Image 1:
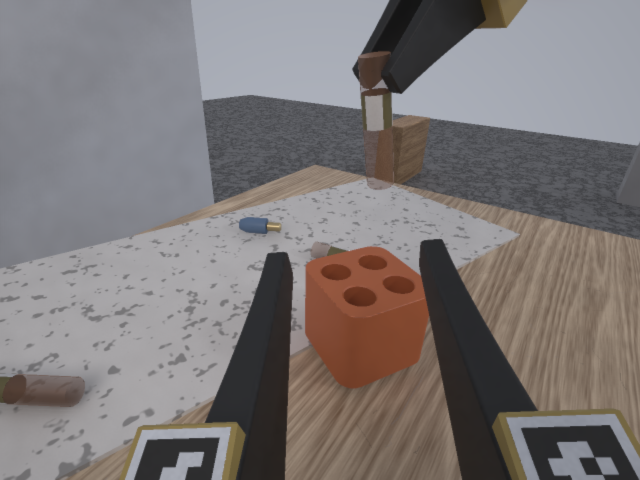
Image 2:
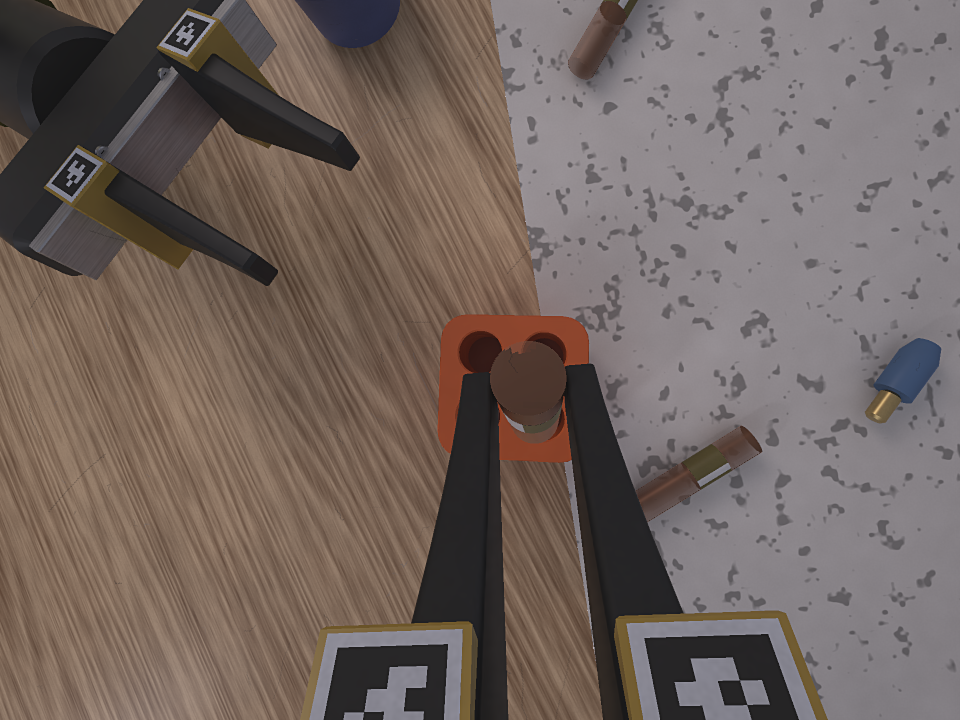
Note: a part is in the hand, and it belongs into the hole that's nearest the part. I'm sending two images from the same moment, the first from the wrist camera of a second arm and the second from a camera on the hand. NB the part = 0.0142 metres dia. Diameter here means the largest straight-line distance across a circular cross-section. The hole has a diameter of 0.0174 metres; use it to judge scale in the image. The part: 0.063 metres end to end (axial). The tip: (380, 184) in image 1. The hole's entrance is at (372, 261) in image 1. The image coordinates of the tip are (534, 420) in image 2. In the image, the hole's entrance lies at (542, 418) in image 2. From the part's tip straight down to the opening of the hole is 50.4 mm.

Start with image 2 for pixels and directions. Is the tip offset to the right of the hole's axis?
no
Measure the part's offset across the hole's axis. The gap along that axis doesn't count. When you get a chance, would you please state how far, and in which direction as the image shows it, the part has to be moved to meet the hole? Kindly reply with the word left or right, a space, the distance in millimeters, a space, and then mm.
right 2.5 mm
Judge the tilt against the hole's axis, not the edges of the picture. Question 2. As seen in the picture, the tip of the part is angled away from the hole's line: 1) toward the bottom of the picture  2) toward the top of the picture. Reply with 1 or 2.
1
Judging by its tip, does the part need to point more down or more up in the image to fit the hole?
up
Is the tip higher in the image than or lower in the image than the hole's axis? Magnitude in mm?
2.8 mm higher
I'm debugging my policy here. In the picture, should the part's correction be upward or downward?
Downward
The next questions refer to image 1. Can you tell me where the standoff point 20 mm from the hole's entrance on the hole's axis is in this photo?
(376, 232)
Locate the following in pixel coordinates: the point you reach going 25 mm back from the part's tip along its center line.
(378, 138)
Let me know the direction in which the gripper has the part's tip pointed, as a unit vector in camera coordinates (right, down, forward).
[0.14, 0.82, 0.55]
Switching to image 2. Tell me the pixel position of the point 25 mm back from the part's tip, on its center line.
(532, 407)
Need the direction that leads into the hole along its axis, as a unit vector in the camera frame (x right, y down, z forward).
[0.11, 0.04, 0.99]
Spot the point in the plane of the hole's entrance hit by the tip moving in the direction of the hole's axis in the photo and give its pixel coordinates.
(536, 411)
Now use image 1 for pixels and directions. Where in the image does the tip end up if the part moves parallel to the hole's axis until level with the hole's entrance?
(371, 264)
